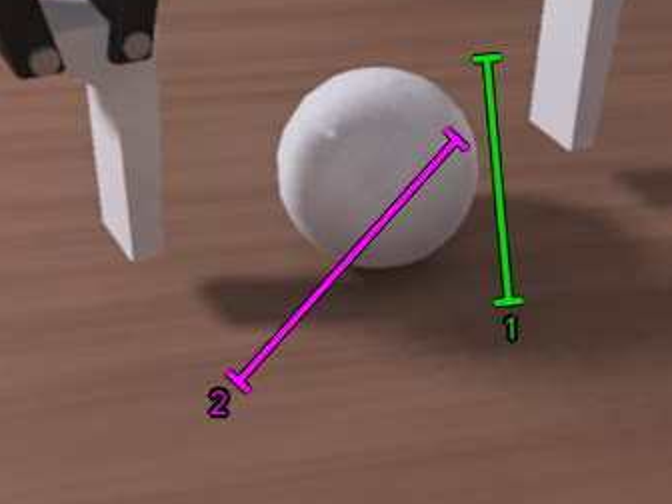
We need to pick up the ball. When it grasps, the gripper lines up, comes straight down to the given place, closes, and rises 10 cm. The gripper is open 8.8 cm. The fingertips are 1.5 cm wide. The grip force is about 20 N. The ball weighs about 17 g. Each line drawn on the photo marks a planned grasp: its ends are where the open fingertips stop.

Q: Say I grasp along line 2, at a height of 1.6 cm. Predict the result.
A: It's held firmly, and lifts cleanly.
